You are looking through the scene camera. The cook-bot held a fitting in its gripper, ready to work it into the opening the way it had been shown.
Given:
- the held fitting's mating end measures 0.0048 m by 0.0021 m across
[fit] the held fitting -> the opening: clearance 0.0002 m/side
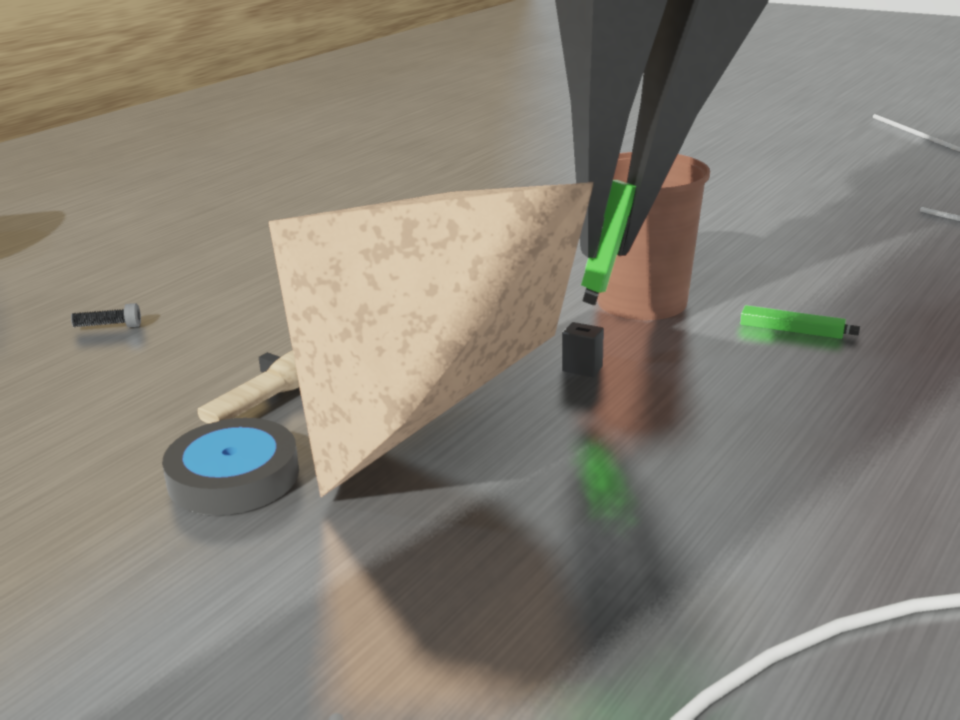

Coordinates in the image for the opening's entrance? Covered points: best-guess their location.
(583, 329)
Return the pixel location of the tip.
(588, 303)
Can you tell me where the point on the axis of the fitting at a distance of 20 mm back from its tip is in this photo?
(605, 248)
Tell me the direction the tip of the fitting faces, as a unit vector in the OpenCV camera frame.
[-0.25, 0.92, 0.30]
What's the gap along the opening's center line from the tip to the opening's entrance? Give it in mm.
10.2 mm
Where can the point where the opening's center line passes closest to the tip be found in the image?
(583, 303)
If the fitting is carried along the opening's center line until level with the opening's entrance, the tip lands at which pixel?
(588, 329)
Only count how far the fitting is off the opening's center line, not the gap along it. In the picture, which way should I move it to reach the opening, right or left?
left
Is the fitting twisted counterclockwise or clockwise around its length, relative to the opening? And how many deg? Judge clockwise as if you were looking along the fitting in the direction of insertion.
Unclear from this view: somewhere between 30° clockwise and 4° counterclockwise. A closer look or another angle would help.
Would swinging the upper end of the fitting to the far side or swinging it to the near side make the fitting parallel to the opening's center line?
Near side
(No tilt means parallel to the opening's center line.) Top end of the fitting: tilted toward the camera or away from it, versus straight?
Away
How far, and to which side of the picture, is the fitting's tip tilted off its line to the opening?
15° to the left
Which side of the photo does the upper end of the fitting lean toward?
The right.
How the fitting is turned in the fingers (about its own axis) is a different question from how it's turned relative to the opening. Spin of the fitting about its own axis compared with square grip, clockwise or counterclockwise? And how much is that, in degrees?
Unclear from this view: somewhere between 20° counterclockwise and 55° counterclockwise. I'd look again from closer, or from another side.
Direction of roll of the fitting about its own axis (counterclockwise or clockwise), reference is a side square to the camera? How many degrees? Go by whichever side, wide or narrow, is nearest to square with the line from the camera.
Unclear from this view: probably between 37° clockwise and 2° clockwise. I'd look again from closer, or from another side.
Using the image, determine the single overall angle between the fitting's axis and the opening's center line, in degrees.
18°
